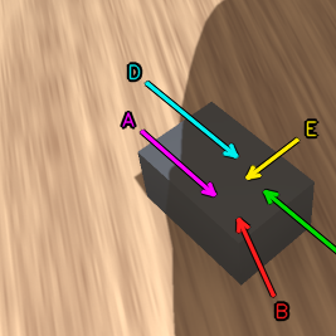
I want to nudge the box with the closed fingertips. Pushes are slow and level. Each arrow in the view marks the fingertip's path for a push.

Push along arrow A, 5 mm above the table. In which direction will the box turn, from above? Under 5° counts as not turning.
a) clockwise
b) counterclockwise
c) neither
c
